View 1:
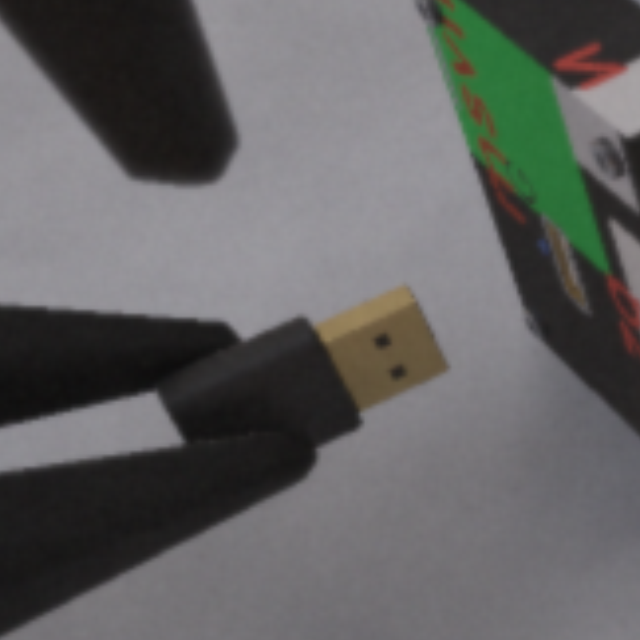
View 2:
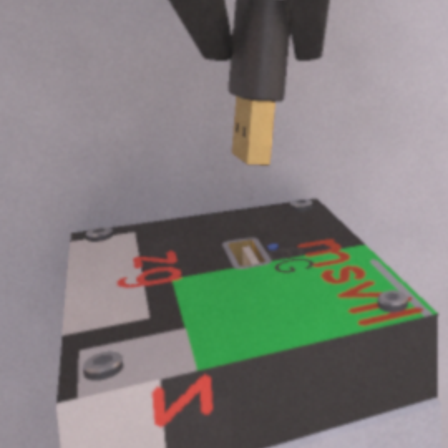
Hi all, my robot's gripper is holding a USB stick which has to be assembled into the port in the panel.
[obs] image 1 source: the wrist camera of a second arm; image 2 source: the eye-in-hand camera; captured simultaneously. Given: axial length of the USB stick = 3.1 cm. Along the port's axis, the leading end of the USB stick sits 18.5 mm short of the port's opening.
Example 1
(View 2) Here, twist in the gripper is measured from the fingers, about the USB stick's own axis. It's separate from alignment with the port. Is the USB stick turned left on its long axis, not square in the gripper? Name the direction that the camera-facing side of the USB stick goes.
no
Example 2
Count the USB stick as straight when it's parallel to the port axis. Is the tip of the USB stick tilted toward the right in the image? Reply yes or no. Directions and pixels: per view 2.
no
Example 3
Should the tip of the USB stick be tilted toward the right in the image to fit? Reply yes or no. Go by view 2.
yes
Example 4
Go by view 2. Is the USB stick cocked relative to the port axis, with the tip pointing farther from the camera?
no
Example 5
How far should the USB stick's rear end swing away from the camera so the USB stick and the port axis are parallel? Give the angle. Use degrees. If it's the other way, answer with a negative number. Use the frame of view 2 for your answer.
-5
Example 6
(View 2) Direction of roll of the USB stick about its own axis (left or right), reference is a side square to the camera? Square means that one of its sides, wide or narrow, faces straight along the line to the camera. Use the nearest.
right
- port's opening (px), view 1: (566, 265)
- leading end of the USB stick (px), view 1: (428, 327)
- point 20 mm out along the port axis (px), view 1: (423, 338)
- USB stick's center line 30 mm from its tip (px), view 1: (190, 437)
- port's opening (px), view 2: (246, 252)
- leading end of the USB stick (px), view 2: (250, 159)
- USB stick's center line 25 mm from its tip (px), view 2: (260, 28)
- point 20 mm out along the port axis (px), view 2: (241, 153)
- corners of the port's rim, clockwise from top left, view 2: (227, 243), (252, 239), (266, 262), (239, 267)
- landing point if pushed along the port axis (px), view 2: (254, 251)
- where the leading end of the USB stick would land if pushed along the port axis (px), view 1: (560, 259)
